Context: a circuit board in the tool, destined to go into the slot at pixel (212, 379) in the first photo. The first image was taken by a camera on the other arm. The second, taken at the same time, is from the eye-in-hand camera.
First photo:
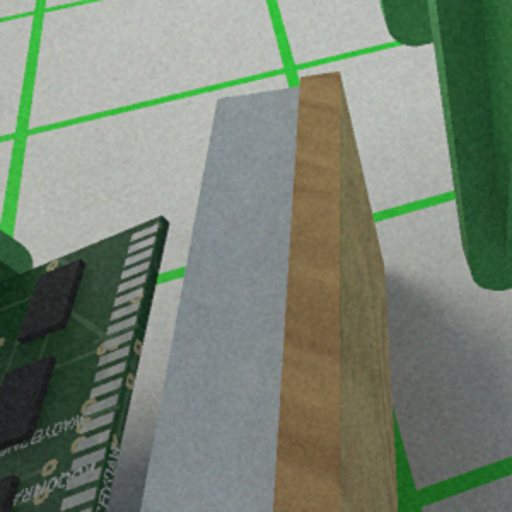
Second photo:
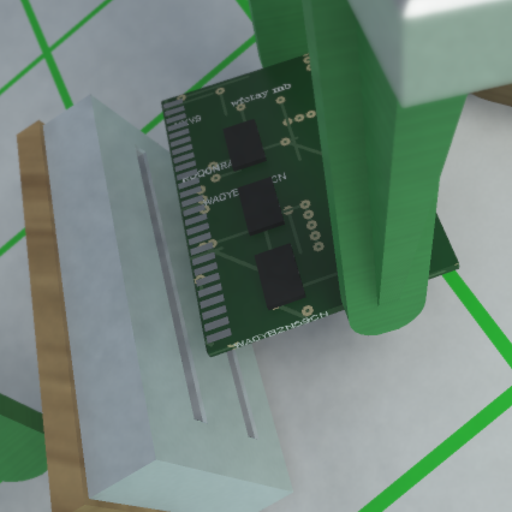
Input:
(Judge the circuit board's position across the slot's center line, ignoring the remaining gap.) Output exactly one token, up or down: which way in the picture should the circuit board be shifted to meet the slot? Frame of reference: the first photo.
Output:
up
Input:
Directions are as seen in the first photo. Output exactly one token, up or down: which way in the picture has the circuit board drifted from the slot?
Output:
down
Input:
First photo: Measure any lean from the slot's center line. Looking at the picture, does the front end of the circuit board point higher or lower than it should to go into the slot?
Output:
higher
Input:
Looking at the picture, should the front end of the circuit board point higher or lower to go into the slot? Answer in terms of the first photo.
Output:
lower
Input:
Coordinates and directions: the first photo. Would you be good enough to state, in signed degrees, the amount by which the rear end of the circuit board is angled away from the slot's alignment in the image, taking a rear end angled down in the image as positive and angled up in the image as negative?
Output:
+10°
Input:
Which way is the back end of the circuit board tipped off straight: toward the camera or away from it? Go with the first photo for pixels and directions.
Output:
The back end is tipped away from the camera.
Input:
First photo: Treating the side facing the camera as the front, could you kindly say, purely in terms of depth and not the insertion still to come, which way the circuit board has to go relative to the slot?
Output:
Toward the back
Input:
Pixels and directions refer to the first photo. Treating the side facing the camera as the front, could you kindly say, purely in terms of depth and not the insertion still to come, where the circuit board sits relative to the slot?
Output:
In front of it
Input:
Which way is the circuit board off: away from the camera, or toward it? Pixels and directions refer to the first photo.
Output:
toward
